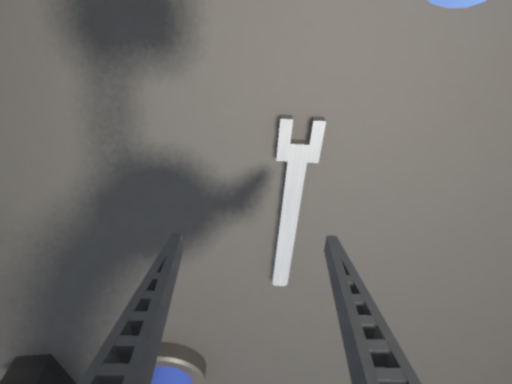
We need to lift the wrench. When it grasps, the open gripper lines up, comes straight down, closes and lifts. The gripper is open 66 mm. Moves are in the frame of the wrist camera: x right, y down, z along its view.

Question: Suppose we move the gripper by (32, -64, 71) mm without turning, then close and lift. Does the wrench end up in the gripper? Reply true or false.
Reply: true
